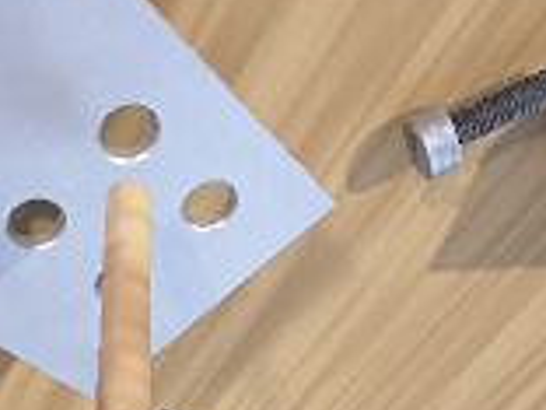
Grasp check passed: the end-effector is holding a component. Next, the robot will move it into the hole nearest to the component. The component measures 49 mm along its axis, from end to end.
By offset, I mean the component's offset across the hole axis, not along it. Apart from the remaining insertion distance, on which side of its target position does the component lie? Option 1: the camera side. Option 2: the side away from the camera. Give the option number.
2

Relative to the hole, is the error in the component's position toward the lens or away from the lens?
Away from the lens

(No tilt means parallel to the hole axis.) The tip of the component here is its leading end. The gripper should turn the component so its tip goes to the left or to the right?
So the tip goes to the left.

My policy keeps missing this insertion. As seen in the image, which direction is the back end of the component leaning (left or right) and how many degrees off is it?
Left, 15 degrees

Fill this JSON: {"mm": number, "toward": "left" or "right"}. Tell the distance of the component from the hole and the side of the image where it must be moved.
{"mm": 3.1, "toward": "right"}

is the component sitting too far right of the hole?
no

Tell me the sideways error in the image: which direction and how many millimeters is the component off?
Left, 3.1 mm
